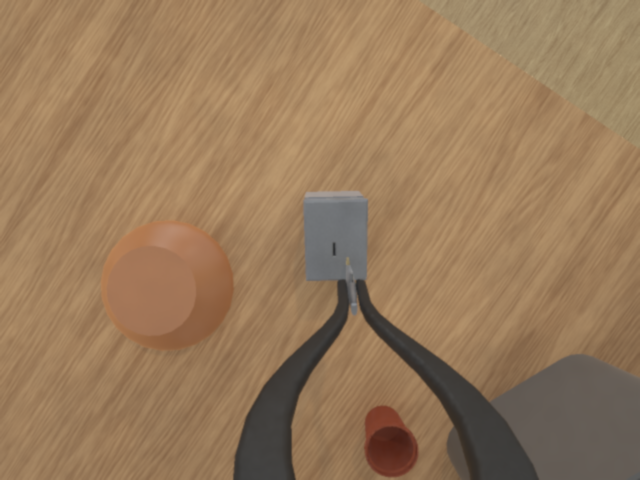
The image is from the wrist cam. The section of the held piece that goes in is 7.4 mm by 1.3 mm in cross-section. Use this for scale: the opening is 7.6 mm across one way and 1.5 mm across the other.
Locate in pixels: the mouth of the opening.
(334, 249)
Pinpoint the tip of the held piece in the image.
(347, 263)
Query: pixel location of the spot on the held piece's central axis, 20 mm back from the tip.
(349, 279)
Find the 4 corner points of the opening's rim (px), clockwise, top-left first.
(333, 242), (335, 242), (335, 255), (333, 256)
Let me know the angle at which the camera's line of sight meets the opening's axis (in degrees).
14.2 degrees
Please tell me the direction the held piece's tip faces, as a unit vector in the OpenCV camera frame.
[0.05, -0.29, 0.96]
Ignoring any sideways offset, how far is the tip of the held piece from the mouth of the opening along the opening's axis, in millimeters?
Unclear when looking along the axis: about 0 to 10 mm. A look from the side would help.
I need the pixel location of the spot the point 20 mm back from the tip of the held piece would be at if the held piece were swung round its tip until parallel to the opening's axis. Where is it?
(351, 275)
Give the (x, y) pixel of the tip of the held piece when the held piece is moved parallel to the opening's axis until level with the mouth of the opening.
(347, 261)
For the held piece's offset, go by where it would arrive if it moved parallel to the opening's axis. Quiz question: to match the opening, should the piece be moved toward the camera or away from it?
Toward it
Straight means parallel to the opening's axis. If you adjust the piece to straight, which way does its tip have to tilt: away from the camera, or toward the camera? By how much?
Away from the camera, 4.2 degrees
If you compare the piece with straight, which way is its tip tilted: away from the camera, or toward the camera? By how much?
Toward the camera, 4.2 degrees
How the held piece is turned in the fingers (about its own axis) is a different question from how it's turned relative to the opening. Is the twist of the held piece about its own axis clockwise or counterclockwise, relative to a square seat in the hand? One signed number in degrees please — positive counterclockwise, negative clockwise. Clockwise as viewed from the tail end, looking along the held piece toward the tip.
2.2
